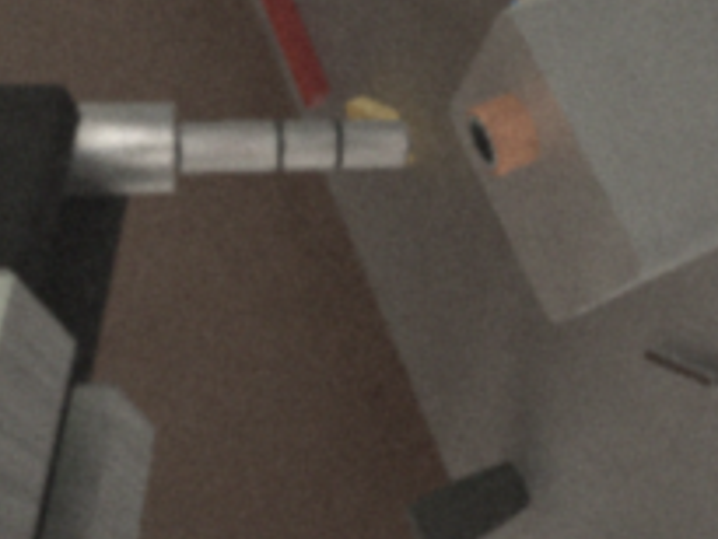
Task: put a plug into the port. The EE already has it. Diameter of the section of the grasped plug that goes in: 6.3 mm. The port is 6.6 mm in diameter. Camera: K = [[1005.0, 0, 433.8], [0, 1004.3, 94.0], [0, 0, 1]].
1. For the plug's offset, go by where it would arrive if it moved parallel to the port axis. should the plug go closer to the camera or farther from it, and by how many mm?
farther from the camera, 6.1 mm
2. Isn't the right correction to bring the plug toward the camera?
No
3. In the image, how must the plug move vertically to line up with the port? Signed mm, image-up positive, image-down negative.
-3.8 mm
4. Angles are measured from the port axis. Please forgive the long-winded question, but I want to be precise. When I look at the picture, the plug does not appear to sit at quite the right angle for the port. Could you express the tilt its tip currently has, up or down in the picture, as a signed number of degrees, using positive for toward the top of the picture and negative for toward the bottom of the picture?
-19.8°
